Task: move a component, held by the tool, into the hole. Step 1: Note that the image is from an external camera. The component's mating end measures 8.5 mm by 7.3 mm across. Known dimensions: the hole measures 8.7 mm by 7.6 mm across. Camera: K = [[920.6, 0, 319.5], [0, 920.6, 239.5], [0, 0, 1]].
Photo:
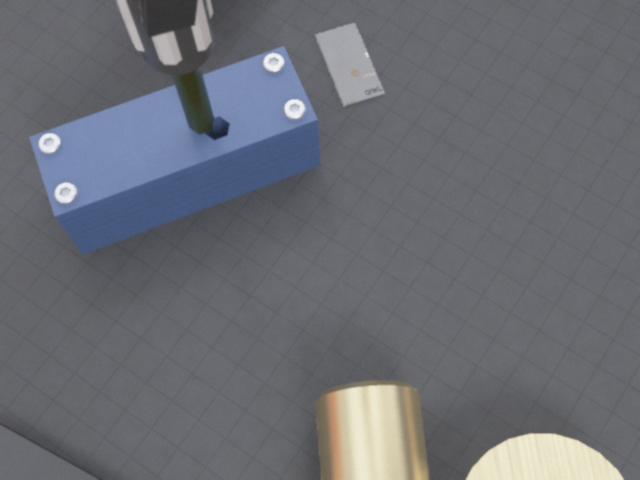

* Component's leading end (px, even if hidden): x=201, y=123
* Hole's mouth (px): x=216, y=128
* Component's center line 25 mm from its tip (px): x=190, y=84
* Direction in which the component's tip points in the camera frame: [0.01, 0.33, 0.94]
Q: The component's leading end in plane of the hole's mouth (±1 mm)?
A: Yes
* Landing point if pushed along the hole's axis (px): x=202, y=124
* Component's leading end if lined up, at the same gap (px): x=216, y=127
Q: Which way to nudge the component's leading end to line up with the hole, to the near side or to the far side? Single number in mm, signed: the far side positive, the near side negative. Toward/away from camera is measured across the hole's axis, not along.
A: -2.8
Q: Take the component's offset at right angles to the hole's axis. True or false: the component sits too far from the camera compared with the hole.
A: True
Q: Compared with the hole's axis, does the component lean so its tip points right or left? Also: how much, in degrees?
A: 0°
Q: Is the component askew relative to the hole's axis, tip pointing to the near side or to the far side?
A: Far side
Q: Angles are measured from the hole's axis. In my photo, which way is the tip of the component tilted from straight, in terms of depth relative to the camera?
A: Away from the camera
